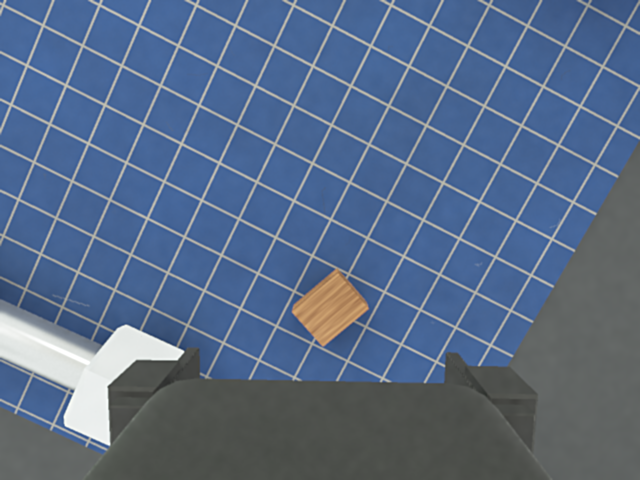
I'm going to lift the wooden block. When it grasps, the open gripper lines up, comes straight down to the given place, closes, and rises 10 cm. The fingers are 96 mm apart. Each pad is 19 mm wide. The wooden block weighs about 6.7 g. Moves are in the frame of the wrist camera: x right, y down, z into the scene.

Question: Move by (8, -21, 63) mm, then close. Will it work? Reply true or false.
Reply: true
